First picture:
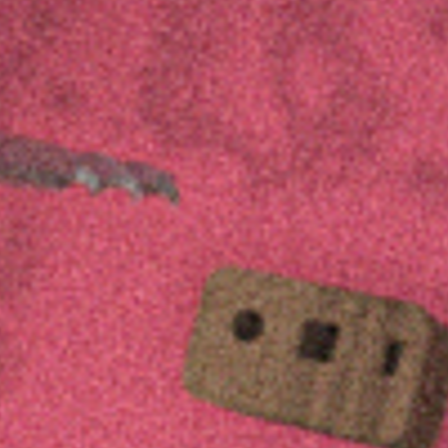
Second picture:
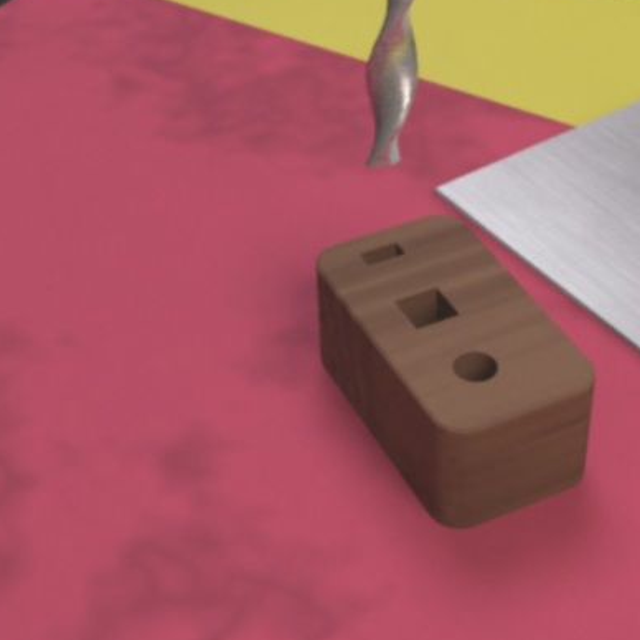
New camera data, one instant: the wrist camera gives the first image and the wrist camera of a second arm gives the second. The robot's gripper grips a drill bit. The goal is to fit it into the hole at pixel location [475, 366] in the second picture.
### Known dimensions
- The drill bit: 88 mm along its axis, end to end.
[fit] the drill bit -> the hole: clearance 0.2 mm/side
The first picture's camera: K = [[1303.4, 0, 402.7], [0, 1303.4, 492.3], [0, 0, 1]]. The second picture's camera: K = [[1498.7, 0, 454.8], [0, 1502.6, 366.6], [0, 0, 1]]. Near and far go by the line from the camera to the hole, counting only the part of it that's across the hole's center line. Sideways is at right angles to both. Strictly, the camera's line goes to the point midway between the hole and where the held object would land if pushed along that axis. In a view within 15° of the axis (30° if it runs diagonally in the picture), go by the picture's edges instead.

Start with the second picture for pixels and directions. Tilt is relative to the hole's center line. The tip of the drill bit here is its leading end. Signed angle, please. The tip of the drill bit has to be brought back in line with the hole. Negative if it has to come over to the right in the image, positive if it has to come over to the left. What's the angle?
-5°
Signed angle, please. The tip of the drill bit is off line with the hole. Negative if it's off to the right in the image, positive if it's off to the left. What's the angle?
5°
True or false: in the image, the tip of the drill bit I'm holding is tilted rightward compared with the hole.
False
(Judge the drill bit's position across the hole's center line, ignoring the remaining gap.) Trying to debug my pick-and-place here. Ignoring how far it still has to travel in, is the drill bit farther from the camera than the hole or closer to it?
Closer
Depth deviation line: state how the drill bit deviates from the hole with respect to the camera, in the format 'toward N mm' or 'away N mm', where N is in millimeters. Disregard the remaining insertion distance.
toward 7.0 mm
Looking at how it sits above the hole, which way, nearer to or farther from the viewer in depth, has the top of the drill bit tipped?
Away from the viewer
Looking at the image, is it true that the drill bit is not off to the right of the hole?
Yes
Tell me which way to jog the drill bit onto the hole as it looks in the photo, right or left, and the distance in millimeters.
Right, 14.7 millimeters
